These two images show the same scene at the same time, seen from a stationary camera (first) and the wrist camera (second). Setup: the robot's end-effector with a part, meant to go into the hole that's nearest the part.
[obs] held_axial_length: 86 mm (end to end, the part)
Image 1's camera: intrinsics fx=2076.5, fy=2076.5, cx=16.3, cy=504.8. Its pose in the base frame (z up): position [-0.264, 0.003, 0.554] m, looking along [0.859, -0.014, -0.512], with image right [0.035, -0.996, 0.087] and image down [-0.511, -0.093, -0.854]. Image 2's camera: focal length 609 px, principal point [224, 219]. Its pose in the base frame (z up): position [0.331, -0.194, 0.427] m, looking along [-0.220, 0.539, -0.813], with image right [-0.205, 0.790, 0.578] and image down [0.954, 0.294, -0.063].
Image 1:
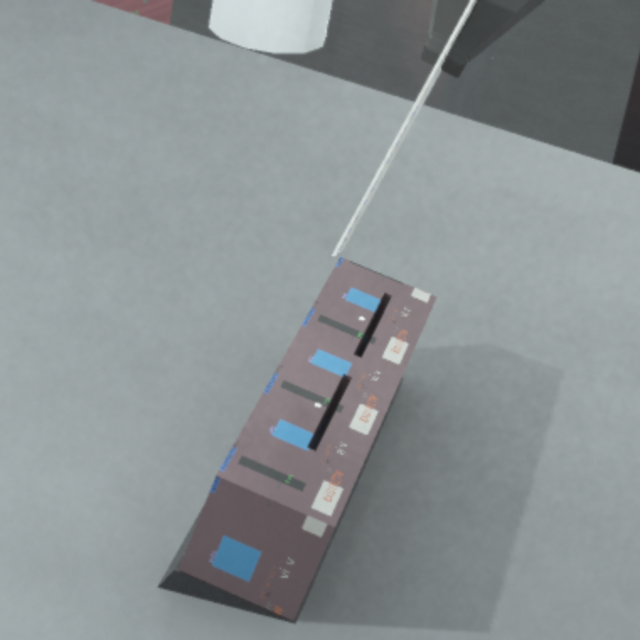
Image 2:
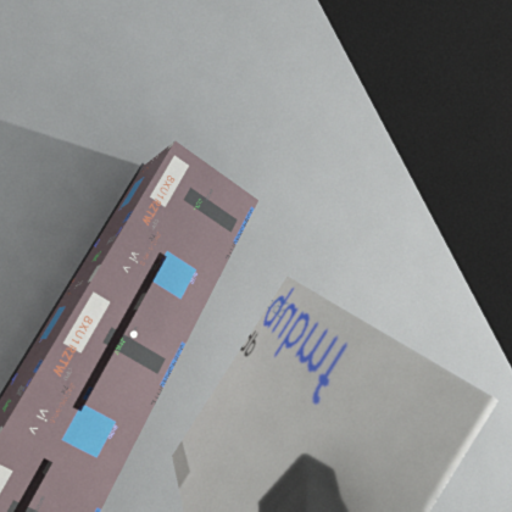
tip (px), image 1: [337, 252]
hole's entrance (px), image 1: [330, 411]
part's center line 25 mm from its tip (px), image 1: [377, 179]
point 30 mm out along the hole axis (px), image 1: [363, 333]
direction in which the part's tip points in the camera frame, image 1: [-0.45, 0.86, 0.24]
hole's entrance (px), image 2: [122, 327]
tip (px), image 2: [231, 366]
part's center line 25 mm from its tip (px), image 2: [253, 402]
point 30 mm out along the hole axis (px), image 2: [153, 326]
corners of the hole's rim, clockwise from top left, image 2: [159, 251], [167, 256], [80, 411], [72, 407]
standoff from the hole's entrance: 51 mm
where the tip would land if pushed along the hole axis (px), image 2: [162, 359]
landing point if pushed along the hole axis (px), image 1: [282, 387]
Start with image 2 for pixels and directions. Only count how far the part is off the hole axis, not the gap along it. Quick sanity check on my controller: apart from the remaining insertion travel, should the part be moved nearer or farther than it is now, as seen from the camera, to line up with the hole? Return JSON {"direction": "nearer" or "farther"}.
{"direction": "nearer"}
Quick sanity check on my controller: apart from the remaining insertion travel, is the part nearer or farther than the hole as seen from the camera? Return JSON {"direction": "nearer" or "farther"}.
{"direction": "farther"}
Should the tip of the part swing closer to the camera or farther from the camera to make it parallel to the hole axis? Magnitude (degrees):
14 deg closer
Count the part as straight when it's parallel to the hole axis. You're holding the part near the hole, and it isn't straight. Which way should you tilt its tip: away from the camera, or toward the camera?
toward
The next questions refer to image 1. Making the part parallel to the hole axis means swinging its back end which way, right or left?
left
